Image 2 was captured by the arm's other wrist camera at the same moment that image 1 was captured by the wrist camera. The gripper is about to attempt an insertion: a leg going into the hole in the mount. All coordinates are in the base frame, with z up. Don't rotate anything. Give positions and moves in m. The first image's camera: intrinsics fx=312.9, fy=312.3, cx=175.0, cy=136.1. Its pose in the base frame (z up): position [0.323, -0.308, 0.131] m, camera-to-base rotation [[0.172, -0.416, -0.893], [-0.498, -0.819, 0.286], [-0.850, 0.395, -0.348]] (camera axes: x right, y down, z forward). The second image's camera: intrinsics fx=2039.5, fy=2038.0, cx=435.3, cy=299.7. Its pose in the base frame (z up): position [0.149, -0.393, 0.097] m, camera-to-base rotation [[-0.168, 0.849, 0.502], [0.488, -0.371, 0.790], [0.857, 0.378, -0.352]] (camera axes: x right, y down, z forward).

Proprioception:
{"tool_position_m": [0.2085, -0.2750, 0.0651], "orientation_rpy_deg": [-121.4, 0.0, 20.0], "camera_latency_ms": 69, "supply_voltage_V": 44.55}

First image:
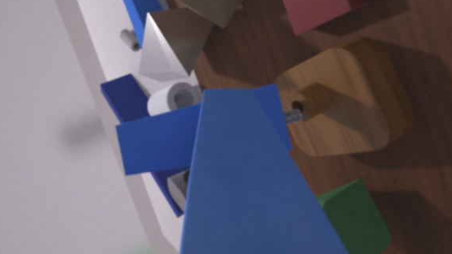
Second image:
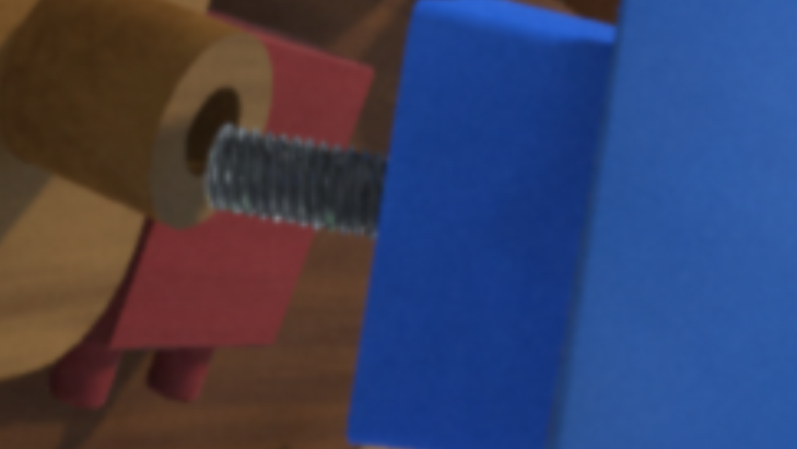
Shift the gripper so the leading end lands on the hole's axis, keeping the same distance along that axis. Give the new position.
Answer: [0.2081, -0.2717, 0.0651]
